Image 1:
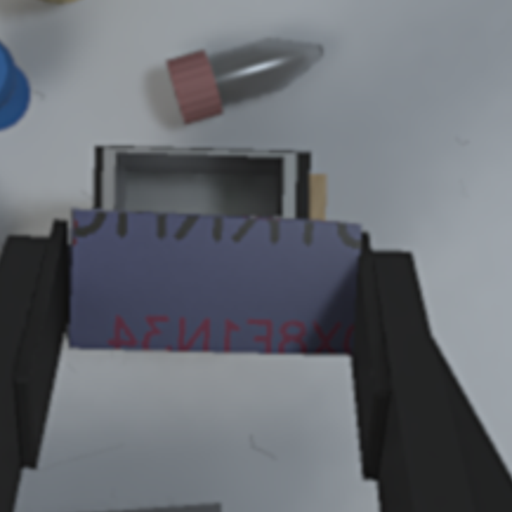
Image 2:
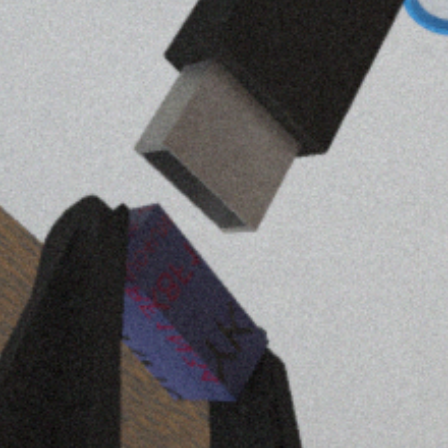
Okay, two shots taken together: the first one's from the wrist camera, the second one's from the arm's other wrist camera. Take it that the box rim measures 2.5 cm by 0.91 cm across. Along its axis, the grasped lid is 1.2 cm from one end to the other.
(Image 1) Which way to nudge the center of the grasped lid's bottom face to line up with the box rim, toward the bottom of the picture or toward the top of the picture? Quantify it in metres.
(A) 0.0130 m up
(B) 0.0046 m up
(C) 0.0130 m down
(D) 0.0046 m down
A
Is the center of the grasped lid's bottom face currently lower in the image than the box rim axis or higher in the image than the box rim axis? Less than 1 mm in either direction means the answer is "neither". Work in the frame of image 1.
Lower
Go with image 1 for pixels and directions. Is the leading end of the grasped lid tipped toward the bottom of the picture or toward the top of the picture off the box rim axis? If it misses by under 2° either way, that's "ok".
Up
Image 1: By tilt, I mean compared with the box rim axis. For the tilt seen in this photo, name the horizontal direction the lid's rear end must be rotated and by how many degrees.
Left, 9°
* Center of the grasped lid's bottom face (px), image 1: [202, 276]
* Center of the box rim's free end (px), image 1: [199, 184]
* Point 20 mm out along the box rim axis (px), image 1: [196, 162]
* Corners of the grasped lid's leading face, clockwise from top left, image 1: [70, 207], [334, 220], [327, 341], [65, 334]
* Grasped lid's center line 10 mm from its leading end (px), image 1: [215, 283]
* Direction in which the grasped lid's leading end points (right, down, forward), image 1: [-0.19, -0.08, 0.98]
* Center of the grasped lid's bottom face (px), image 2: [185, 277]
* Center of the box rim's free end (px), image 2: [195, 190]
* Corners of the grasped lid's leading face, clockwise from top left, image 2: [100, 214], [158, 201], [270, 340], [208, 343]
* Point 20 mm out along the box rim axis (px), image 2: [141, 284]
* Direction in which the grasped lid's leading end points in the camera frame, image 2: [0.49, -0.65, 0.58]
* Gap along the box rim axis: 0.0192 m
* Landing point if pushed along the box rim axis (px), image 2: [238, 181]
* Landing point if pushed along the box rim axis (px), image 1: [204, 283]
